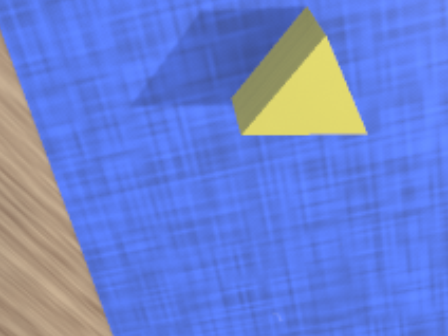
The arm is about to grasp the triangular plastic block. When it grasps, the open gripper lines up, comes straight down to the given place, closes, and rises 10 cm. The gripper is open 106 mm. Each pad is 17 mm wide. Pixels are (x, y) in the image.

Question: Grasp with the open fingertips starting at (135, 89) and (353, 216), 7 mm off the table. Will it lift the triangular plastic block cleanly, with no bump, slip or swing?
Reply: No.
